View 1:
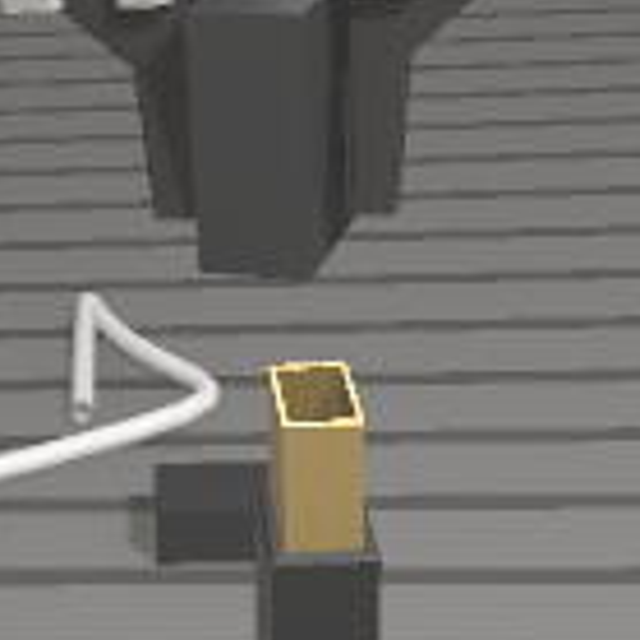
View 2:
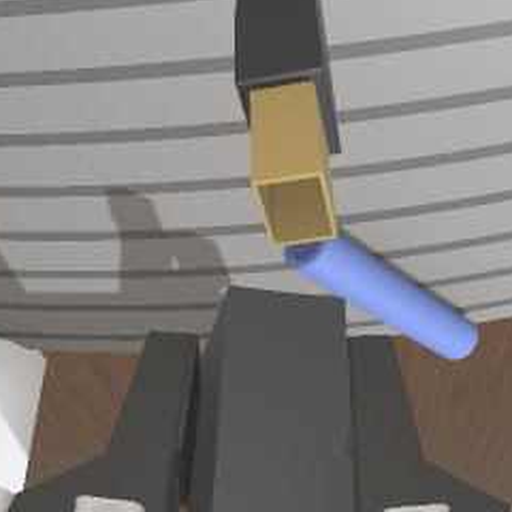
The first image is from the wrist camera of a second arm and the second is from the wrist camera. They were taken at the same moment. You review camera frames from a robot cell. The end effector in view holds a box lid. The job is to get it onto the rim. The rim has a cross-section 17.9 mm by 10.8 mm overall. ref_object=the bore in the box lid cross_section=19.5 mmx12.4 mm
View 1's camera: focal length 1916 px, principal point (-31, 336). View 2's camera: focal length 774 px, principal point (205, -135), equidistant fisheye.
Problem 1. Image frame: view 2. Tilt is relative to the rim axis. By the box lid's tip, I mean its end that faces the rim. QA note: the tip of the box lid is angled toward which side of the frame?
Right

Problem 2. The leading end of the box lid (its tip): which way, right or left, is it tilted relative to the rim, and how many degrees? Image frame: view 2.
Right, 2°

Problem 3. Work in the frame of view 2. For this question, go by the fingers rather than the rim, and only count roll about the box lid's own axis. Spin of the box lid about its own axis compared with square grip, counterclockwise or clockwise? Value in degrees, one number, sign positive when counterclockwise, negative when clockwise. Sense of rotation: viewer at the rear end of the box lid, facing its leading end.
-12

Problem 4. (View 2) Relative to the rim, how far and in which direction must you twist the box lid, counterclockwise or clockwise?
Twist it 23° counterclockwise.

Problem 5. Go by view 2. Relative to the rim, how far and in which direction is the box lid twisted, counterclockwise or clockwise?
It's twisted 23° clockwise.

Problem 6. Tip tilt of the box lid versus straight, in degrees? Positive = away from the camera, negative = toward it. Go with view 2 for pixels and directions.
+2°

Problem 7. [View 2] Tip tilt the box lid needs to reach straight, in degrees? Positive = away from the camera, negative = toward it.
-2°
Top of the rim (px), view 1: (315, 393)
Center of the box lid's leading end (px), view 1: (279, 245)
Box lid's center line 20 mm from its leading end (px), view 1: (273, 102)
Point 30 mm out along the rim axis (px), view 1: (315, 191)
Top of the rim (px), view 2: (296, 211)
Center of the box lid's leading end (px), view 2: (267, 332)
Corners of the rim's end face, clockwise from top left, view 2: (250, 181), (322, 171), (337, 237), (272, 247)
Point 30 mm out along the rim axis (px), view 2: (305, 383)
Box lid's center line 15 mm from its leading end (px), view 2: (265, 428)
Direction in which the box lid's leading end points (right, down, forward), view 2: [0.07, -0.42, 0.90]
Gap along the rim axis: 22.0 mm
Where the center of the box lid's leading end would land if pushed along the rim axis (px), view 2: (265, 210)
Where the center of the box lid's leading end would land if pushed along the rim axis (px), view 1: (280, 391)

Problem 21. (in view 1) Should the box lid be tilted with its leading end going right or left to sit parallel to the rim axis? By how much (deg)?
2° left

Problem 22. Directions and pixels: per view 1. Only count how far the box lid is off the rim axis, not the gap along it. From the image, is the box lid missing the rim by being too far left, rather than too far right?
Yes
